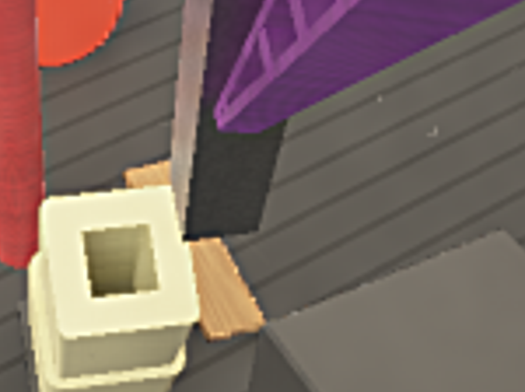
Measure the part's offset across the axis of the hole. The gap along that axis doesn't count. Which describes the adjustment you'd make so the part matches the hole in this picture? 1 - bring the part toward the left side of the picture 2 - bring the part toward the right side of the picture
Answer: 1
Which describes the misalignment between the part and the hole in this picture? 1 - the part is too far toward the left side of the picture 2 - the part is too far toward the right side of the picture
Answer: 2
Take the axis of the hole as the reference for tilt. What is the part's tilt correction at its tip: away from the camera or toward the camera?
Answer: The tip needs 7° away from the camera.
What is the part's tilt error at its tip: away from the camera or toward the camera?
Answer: The tip is off by 7° toward the camera.
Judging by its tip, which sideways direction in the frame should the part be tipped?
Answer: Left
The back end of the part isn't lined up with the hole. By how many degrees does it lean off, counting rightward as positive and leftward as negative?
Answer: -7°
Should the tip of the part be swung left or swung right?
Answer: It should be swung left.
